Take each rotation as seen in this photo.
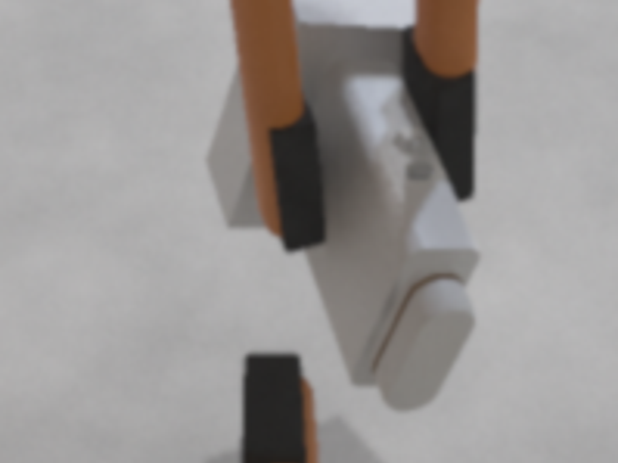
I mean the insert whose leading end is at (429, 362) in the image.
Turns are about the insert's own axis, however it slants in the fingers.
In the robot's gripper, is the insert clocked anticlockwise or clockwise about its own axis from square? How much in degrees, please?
21 degrees clockwise
